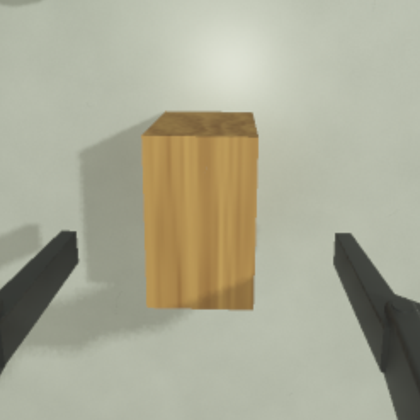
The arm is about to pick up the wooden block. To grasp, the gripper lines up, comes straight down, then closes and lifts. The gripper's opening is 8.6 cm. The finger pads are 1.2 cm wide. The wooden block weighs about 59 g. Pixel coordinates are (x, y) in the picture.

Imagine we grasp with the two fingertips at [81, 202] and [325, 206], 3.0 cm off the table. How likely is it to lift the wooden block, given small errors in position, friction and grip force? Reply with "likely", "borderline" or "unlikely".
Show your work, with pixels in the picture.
Way in: clear.
The fingers overlap it by 1.9 cm from their tips.
Width at the pads: 3.4 cm
Once gripped, the pads press on it head-on.
Weight: about 59 g
Center of mass: [205, 200], 0.1 cm horizontally from the middle of where it's gripped
The pads can hold that.
Answer: likely
